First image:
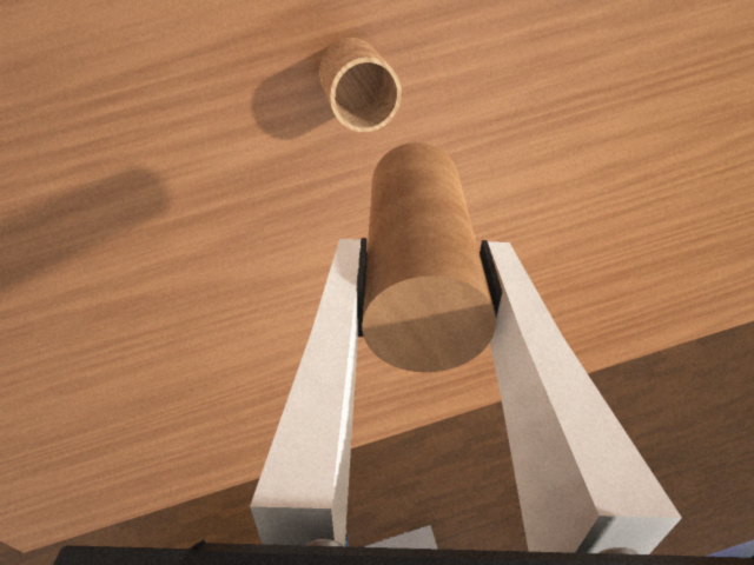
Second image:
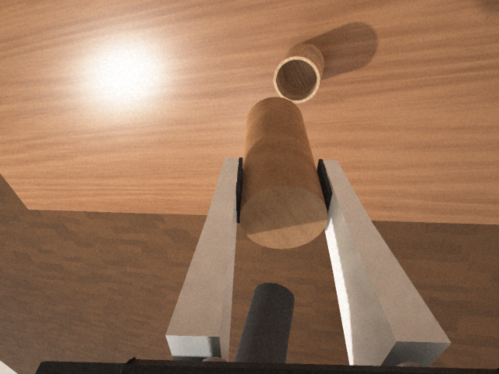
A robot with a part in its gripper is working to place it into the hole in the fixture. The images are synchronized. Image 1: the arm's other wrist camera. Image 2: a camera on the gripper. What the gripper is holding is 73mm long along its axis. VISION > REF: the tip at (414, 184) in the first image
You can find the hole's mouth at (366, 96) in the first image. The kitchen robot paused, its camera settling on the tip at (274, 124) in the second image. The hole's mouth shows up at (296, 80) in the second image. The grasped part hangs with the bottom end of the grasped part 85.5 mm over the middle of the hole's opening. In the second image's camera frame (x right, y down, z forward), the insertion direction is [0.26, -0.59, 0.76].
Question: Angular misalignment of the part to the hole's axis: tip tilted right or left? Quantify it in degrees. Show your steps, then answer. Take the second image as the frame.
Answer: Tip at (274, 124)
50 mm back along its center line: (279, 180)
If it were straight, that would be at (250, 176)
The difference has a component of 28.0 px right
At about 2.43 px/mm, that's 28.0 / 2.43 = 11.5 mm
Its back end leans asin(11.5 / 50) = 13° that way, so its tip points left
Final answer: 13° left
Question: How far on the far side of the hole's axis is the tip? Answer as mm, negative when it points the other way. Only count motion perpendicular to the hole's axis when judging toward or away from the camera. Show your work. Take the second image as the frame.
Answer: The second image: tip at (274, 124), hole at (296, 80)
The first image: tip at (414, 184), hole at (366, 96)
Let g be the gap along the axis, d the offset away from the second image's camera, and s the offset to the right in the second image
s ≈ -1.3 mm
In the second image it looks 24.4 mm out along the axis: 0.33 g + 0.94 d + 0.01 s = 24.4
In the first image it looks 33.4 mm out along the axis: 0.35 g - 0.58 d - 0.74 s = 33.4
Solving: g = 85.8 mm, d = -4.2 mm
Final answer: -4.2
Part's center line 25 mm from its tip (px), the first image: (418, 220)
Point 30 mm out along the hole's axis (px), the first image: (380, 117)
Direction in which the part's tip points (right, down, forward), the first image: [0.02, -0.62, 0.78]
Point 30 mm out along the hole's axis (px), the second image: (289, 95)
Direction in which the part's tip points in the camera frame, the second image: [0.02, -0.62, 0.78]
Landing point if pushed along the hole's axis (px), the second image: (297, 74)
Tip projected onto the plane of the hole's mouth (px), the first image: (366, 105)
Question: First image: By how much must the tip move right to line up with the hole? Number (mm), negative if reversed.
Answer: 0.2
